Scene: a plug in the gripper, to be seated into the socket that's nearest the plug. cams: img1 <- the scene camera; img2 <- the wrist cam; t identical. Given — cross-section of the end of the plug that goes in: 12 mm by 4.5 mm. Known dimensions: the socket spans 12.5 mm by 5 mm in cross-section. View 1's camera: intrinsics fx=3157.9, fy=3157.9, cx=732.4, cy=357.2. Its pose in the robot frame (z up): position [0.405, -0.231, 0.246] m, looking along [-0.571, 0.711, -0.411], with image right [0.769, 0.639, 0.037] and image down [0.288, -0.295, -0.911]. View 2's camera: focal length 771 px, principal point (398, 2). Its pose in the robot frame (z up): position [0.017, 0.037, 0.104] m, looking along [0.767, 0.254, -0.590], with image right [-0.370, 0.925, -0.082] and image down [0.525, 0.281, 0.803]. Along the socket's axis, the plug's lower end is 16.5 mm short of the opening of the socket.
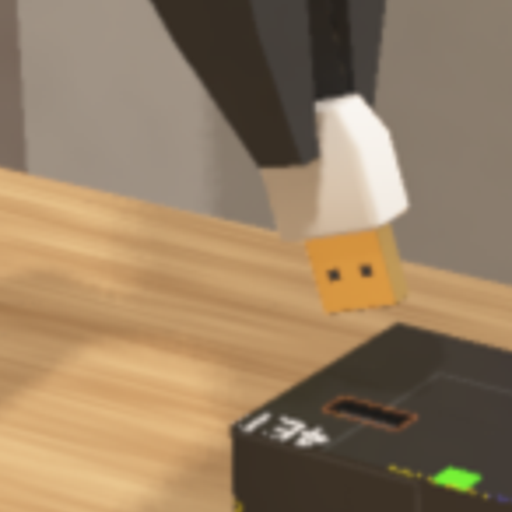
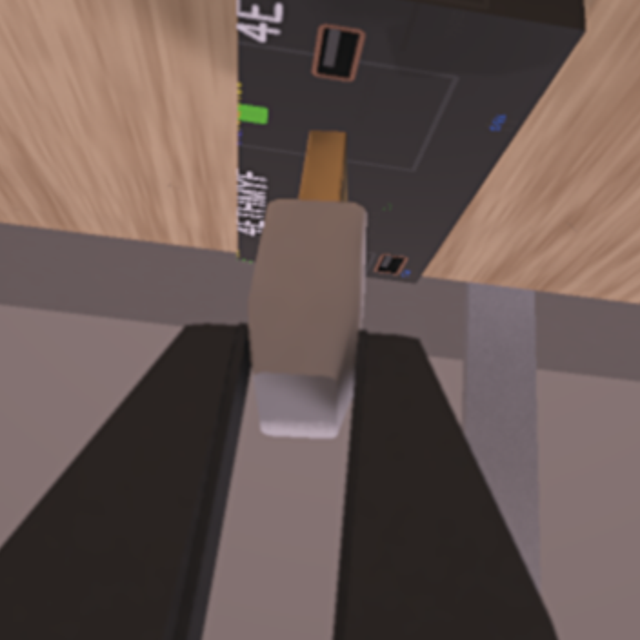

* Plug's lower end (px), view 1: (367, 305)
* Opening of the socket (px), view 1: (369, 413)
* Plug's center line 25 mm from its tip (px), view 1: (321, 139)
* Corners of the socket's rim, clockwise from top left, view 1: (324, 410), (343, 397), (415, 417), (396, 429)
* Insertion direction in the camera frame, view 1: [-0.04, 0.91, 0.41]
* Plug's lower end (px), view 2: (329, 163)
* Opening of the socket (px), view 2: (337, 54)
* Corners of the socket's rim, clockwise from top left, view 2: (323, 26), (361, 32), (350, 79), (315, 73)
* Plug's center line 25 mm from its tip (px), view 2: (303, 358)
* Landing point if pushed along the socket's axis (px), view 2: (345, 51)
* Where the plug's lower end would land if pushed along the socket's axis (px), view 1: (368, 409)
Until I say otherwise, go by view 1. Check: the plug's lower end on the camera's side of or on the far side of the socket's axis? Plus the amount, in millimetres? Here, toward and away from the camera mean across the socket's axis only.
Far side, 1 mm
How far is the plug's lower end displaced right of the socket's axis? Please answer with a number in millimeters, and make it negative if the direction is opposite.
0
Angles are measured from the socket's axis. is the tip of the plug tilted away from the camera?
no
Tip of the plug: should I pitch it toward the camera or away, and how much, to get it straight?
Away, 9.8°
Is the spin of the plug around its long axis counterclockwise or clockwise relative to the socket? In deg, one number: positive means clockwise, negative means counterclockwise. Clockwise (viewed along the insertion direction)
-8.4
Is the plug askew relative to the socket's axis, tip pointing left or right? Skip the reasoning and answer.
Right
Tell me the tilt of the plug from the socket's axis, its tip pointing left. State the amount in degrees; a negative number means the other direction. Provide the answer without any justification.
-14.4
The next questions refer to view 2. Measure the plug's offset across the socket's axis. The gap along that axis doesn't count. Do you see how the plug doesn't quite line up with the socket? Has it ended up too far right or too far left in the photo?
It's ended up too far right.
